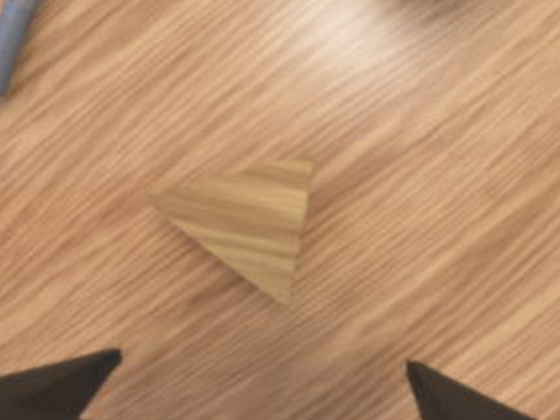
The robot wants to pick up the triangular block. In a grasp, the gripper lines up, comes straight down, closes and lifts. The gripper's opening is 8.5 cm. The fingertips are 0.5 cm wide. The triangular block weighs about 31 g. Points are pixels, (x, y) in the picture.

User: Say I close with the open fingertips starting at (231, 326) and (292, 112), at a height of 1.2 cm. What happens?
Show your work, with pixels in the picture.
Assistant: Way in: clear.
The fingers overlap it by 2.3 cm from their tips.
Width at the pads: 4.1 cm
Once gripped, the pads press on it about 25° from head-on.
Weight: about 31 g
Center of mass: (253, 214), 0.4 cm horizontally from the middle of where it's gripped
The pads can hold that.
Answer: It's held firmly, and lifts cleanly.
